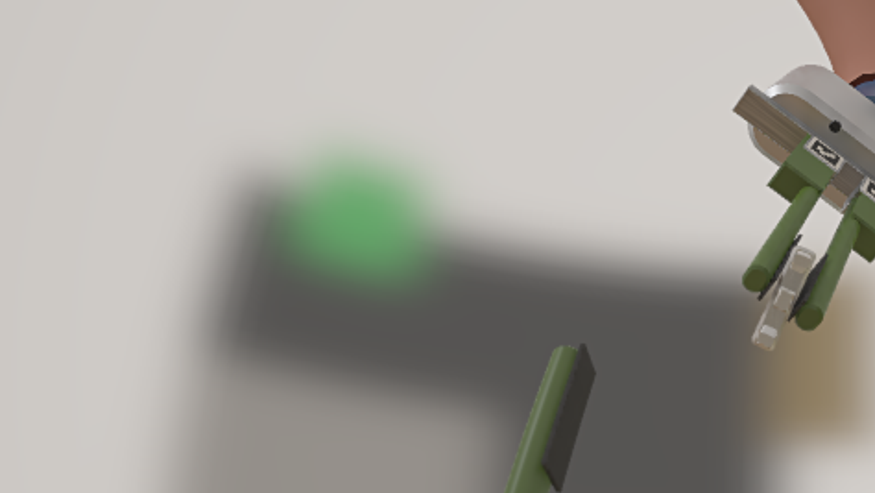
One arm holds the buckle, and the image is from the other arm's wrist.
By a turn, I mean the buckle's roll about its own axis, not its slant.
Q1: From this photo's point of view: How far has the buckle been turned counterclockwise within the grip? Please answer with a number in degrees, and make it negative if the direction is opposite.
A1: 12
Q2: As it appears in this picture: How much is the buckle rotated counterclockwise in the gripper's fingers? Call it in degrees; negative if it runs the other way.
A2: 12
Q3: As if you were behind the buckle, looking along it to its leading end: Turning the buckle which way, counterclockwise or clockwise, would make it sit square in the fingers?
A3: counterclockwise
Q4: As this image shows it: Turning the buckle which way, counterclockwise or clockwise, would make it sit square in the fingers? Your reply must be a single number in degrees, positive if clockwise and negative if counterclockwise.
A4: 12
